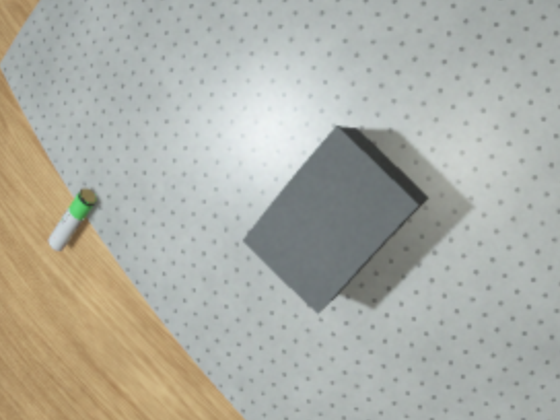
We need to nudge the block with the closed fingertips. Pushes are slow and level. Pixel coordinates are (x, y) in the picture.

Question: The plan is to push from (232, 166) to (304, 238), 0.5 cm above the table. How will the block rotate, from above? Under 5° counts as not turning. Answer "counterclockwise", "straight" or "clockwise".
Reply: counterclockwise
